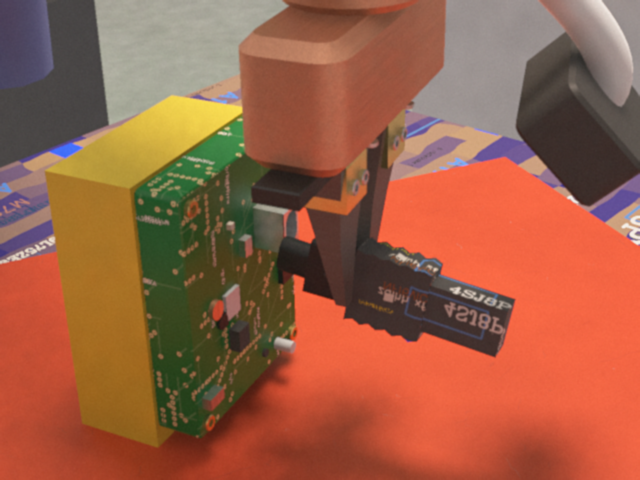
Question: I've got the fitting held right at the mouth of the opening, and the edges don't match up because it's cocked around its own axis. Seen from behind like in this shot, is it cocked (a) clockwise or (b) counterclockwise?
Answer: a

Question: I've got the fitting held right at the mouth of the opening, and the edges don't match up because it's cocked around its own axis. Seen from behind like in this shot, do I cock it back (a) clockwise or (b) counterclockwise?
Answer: b

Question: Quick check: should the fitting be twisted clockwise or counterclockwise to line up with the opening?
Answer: counterclockwise

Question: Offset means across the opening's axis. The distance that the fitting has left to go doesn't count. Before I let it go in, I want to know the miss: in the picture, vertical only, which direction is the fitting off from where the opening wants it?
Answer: Down

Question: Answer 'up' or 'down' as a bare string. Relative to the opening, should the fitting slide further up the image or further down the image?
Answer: up

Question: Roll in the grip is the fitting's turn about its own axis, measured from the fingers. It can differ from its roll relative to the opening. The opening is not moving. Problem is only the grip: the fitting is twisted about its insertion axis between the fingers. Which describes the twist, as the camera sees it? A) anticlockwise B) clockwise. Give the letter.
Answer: B

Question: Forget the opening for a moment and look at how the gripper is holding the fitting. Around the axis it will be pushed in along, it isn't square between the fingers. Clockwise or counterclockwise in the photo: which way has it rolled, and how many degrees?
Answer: clockwise, 8 degrees

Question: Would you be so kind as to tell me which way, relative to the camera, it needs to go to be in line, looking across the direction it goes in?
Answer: Away from the camera

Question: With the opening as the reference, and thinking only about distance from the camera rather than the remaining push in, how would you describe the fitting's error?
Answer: Closer to the camera than the target

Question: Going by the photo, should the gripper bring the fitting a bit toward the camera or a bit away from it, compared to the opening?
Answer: A bit away from the camera, 13.0 mm.

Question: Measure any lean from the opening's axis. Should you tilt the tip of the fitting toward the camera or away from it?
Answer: away

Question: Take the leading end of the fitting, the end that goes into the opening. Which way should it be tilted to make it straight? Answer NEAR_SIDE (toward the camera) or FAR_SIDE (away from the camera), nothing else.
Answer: FAR_SIDE

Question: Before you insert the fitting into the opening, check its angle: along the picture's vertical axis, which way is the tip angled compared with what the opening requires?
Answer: Up
